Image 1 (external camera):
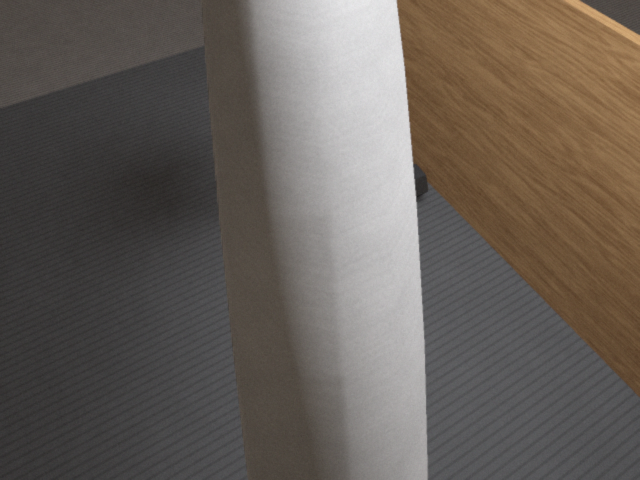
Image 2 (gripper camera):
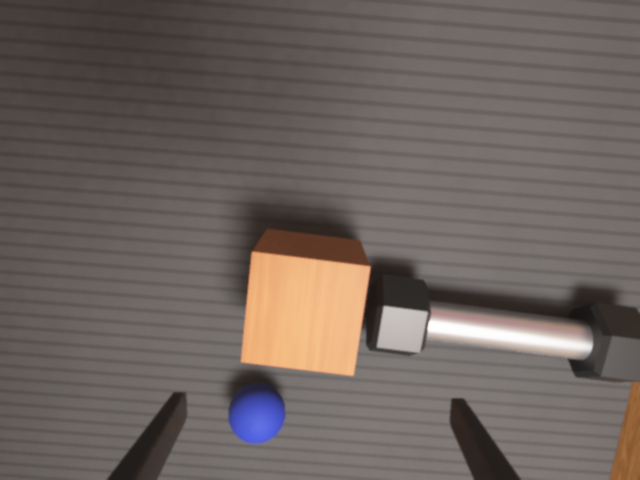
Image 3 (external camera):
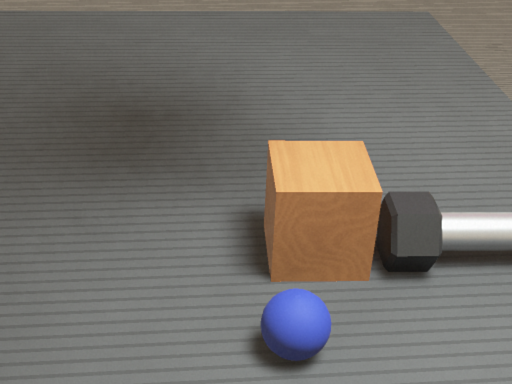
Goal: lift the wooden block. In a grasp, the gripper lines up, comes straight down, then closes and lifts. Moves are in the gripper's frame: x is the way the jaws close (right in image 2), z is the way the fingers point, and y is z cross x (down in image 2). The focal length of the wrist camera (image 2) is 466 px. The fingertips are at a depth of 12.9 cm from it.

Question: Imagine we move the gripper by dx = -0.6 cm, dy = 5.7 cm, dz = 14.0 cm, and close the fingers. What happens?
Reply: The fingers miss it, and close on air.

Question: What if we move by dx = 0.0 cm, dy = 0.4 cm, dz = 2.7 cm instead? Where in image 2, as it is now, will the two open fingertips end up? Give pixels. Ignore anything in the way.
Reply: [210, 371] and [428, 376]

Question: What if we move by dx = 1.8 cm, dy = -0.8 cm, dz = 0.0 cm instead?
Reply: [252, 378] and [519, 384]

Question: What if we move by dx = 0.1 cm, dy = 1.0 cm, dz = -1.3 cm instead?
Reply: [178, 466] and [466, 473]
